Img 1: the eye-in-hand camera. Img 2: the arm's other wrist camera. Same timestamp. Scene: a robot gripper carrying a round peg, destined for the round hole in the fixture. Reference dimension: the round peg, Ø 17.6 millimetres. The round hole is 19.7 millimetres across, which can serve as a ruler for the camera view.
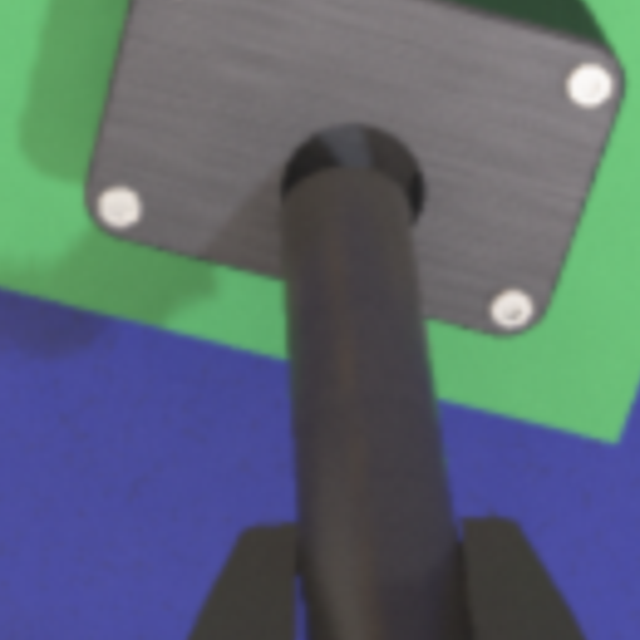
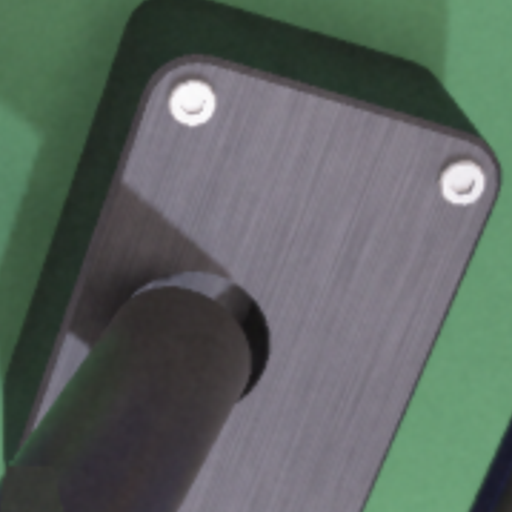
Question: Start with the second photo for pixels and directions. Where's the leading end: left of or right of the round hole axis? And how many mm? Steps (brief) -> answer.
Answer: Leading end at x=178, y=352, round hole at x=189, y=346
Gap along the axis ≈ 4.3 mm
Pushed straight in, it lands at x=175, y=337
Its miss has a component of 11.9 px left
Scale that way ≈ 8.25 px/mm
Offset = 11.9 / 8.25 = 1.4 mm
Answer: 1.4 mm left
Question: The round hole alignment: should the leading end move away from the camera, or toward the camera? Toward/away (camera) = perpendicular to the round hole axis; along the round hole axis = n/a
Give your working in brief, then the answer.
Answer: The second photo: leading end at x=178, y=352, round hole at x=189, y=346
The first photo: leading end at x=344, y=216, round hole at x=352, y=192
Let g be the gap along the axis, d the offset away from the second photo's camera, and s the offset to the right in the second photo
s ≈ -1.4 mm
In the second photo it looks 0.4 mm out along the axis: 0.43 g + 0.9 d + 0.01 s = 0.4
In the first photo it looks -1.2 mm across the axis (right is positive): 0.97 d - 0.24 s = -1.2
Solving: g = 4.3 mm, d = -1.6 mm
Answer: Away
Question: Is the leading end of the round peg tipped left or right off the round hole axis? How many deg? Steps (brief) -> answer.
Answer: Leading end at x=178, y=352
30 mm back along its center line: x=100, y=480
If it were straight, that would be at x=206, y=474
The difference has a component of 105.1 px left
At about 9.51 px/mm, that's 105.1 / 9.51 = 11.1 mm
Its back end leans asin(11.1 / 30) = 22° that way, so its leading end points right
Answer: 22° right
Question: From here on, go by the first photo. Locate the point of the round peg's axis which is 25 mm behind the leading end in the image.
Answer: x=358, y=355
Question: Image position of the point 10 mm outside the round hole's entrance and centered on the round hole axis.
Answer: x=353, y=219
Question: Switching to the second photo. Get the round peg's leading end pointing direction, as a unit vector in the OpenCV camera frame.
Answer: [0.36, -0.38, 0.85]
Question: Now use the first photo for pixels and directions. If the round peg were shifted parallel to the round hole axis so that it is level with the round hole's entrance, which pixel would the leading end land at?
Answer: x=344, y=204
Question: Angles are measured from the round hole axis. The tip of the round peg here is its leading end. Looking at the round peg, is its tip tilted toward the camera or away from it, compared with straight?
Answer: toward
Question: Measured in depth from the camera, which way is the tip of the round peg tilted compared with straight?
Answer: Toward the camera
